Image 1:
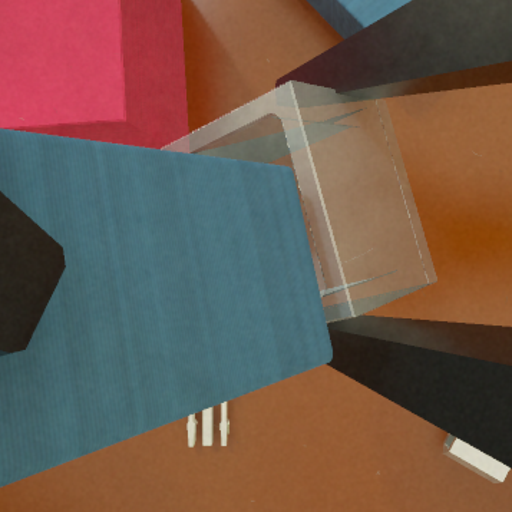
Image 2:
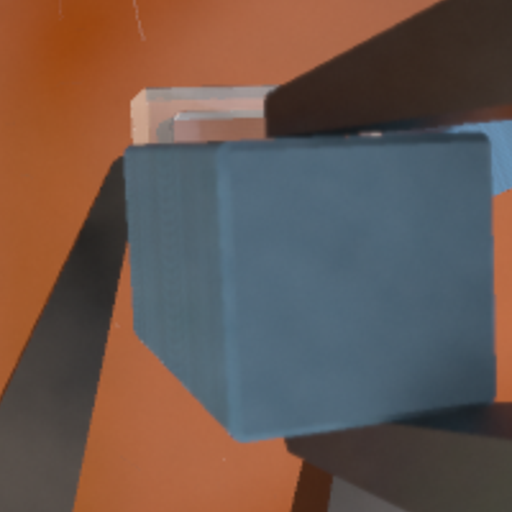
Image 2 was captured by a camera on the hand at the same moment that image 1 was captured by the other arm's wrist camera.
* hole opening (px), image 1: (234, 227)
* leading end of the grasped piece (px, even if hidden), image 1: (243, 280)
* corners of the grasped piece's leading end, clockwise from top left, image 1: (172, 220), (291, 172), (331, 354), (200, 376)
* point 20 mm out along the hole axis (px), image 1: (156, 237)
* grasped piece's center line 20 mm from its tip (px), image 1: (159, 290)
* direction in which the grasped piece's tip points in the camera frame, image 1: [0.55, 0.03, 0.83]
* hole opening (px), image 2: (272, 203)
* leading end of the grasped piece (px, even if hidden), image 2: (222, 236)
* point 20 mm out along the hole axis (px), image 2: (296, 207)
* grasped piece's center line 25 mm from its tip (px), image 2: (260, 248)
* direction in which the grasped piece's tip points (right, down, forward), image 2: [-0.36, -0.08, 0.93]
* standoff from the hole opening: 6.6 mm
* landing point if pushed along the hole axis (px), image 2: (217, 234)
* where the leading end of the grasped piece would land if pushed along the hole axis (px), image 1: (265, 274)

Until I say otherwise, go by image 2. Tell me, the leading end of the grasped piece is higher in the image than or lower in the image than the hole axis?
lower

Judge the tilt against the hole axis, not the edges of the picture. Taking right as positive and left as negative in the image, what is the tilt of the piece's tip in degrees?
-5°

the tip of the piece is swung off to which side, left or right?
left

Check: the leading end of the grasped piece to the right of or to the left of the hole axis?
left

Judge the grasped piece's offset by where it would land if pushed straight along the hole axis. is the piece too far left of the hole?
yes

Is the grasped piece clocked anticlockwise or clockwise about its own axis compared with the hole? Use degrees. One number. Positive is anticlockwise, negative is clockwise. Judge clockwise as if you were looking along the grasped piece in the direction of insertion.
0

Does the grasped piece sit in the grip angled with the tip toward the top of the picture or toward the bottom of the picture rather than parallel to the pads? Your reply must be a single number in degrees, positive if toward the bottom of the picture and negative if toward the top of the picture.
-4

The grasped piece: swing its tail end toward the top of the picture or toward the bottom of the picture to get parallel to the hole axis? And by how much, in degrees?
1 deg up

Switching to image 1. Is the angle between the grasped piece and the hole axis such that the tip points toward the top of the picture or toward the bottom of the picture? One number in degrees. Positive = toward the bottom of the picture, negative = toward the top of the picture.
5

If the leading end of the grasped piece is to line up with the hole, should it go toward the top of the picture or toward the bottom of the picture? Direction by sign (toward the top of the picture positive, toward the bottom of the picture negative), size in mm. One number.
10.5
